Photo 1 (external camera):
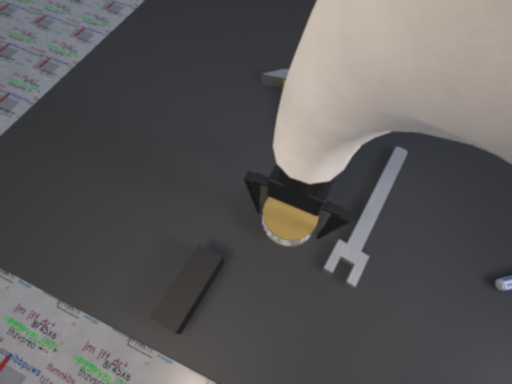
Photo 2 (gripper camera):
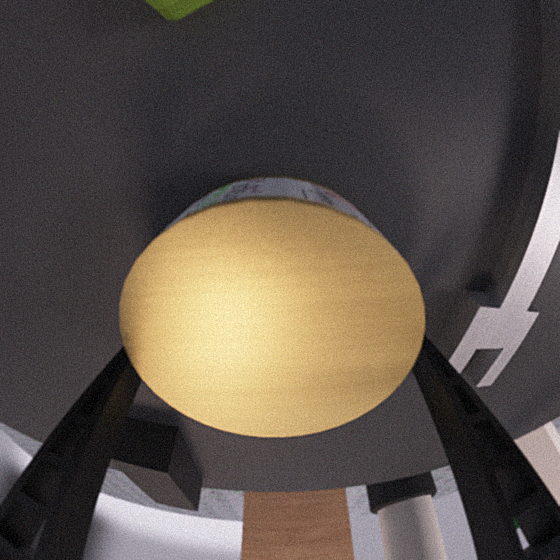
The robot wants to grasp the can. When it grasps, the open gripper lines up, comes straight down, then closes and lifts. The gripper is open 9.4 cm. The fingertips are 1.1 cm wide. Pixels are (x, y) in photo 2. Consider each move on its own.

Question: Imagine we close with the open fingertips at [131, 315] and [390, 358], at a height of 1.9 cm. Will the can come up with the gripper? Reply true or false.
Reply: true

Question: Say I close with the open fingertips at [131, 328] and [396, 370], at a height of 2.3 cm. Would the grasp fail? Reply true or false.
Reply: false

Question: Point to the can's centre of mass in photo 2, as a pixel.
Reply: [271, 322]

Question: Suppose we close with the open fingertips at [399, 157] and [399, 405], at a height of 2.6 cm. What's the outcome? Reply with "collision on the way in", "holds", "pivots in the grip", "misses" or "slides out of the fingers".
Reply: slides out of the fingers

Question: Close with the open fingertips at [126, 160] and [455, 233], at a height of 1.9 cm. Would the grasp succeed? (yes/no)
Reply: no

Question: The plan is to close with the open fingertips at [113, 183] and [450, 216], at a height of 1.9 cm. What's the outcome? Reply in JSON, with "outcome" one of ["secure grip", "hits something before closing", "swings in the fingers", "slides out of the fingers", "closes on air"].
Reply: {"outcome": "slides out of the fingers"}

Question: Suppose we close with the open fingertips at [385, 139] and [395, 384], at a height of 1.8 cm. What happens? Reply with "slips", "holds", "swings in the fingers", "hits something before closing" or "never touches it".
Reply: slips

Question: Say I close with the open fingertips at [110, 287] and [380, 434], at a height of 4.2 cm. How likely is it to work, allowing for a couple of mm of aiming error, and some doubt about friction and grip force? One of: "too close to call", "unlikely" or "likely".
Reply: unlikely

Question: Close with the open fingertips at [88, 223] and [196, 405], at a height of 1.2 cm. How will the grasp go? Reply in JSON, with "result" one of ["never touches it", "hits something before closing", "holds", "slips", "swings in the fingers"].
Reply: {"result": "never touches it"}

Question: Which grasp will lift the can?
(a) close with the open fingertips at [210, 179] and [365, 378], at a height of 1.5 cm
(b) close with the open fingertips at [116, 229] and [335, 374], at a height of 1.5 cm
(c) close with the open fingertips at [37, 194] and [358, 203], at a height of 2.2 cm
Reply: (a)
